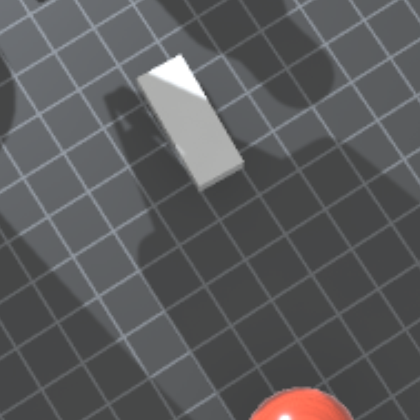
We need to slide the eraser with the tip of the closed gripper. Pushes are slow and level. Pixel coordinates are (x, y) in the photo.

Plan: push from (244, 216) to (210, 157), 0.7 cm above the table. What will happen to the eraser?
It slides along with almost no turn.
